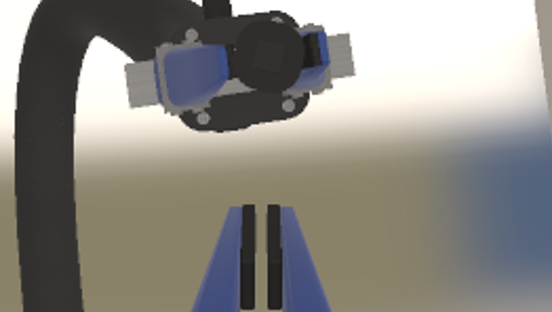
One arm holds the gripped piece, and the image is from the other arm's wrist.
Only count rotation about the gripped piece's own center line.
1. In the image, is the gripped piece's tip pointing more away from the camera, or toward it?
toward

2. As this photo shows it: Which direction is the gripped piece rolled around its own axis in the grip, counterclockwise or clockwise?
clockwise

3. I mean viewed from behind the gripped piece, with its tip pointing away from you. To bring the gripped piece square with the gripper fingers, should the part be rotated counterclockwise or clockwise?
clockwise
